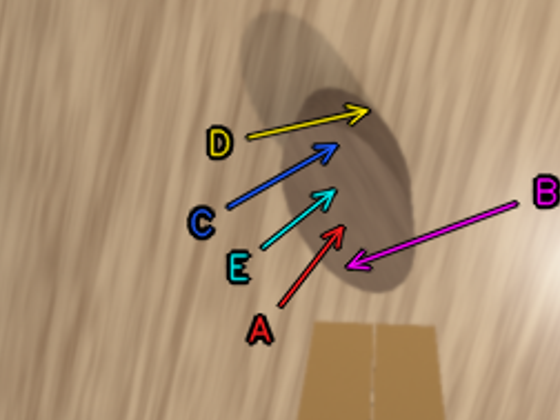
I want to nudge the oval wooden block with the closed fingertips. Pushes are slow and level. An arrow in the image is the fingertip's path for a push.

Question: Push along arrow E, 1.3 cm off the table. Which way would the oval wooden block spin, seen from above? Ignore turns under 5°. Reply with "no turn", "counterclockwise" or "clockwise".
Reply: no turn
